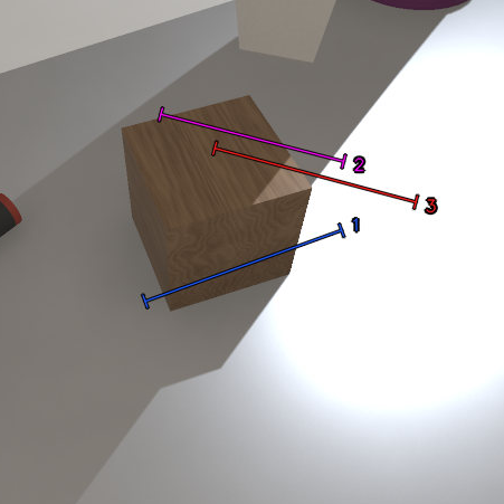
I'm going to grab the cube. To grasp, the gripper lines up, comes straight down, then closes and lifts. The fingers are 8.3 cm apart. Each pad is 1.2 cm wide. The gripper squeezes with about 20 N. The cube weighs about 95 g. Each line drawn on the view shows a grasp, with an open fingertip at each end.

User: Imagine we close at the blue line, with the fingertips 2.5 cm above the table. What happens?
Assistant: It's held firmly, and lifts cleanly.
